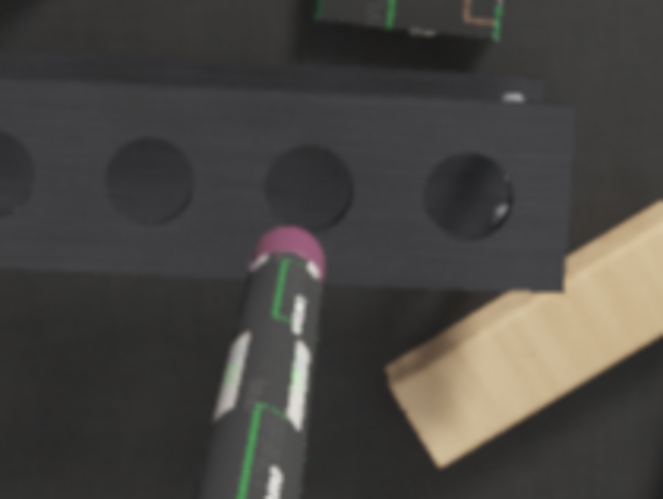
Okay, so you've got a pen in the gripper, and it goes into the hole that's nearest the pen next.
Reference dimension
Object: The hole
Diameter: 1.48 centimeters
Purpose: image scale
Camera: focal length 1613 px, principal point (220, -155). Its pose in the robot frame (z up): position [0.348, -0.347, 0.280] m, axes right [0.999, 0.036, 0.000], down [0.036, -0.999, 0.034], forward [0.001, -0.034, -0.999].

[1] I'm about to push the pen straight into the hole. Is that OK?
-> No. Swing the pen's tail end 5.5° right, pivoting on its leading end. Shift the pen 4 mm right and 5 mm up in the image. Then guide it straight in.
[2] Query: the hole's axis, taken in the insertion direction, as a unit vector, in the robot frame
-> [0.00, 0.00, -1.00]
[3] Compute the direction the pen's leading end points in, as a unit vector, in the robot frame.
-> [0.09, 0.02, -1.00]
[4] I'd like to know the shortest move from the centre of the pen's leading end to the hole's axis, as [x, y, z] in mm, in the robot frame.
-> [4.2, 4.7, 0.0]
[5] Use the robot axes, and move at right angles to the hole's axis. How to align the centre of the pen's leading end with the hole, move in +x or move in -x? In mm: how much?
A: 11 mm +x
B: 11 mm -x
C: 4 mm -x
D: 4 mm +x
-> D
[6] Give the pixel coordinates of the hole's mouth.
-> (308, 189)
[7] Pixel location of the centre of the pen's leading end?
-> (288, 260)
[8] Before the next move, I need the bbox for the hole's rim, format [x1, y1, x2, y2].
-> [264, 145, 353, 233]
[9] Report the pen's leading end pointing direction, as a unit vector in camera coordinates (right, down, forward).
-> [0.10, -0.05, 0.99]
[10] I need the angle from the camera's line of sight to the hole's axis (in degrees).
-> 14.3°
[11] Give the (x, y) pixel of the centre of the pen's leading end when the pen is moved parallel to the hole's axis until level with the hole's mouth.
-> (282, 216)
